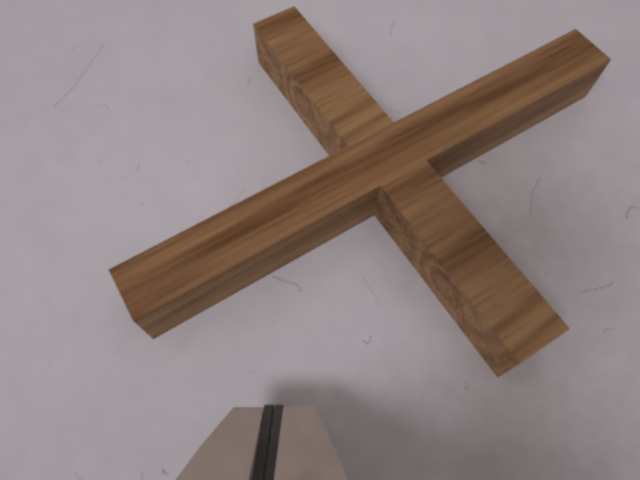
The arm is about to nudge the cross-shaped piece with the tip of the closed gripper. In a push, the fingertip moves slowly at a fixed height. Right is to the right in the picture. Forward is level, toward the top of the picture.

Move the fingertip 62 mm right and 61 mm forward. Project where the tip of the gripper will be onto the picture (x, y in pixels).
[497, 210]

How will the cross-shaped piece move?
It slides, and turns counterclockwise by about 25° (seen from above).
